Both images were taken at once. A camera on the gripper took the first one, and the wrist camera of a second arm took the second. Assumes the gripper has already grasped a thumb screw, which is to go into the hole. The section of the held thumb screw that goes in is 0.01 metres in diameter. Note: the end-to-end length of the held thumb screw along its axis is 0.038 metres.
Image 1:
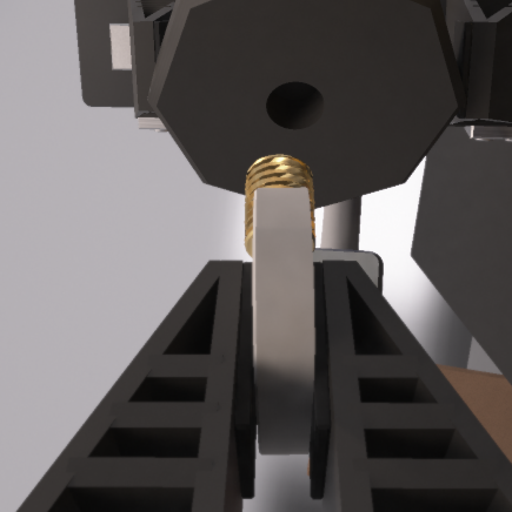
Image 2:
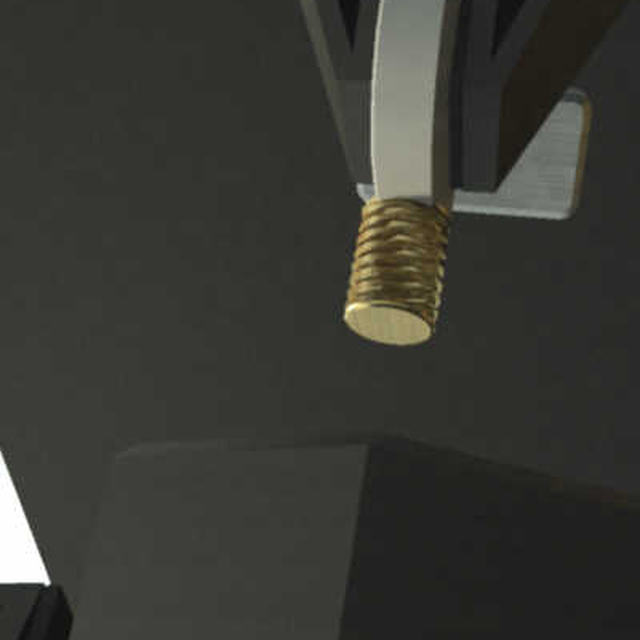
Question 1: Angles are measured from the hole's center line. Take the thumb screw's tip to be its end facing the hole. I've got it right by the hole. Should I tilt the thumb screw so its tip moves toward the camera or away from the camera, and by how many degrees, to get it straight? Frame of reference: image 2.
Tip toward the camera, 4°

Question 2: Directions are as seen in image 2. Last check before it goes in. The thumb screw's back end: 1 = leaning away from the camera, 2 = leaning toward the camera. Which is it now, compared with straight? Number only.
2

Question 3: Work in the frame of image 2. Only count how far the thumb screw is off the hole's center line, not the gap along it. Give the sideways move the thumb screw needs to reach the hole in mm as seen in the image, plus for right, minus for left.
+2 mm

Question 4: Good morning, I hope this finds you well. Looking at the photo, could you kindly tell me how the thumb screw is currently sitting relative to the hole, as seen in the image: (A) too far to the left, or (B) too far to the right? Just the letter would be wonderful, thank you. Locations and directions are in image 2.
A

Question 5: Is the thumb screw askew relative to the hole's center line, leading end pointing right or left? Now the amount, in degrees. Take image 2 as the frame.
1° left

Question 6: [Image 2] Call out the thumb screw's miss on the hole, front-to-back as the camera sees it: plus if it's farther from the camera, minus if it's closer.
+6 mm
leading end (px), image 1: (279, 176)
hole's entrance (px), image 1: (295, 106)
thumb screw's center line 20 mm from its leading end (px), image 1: (281, 288)
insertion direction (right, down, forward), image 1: [0.01, -0.72, 0.70]
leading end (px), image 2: (388, 326)
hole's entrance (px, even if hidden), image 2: (377, 535)
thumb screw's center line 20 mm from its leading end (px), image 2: (416, 159)
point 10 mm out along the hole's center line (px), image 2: (392, 436)
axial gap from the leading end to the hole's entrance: 24 mm
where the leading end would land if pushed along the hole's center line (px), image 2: (355, 546)
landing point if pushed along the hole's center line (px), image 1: (279, 81)

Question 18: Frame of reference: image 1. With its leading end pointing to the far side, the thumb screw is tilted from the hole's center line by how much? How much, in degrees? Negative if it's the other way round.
-3
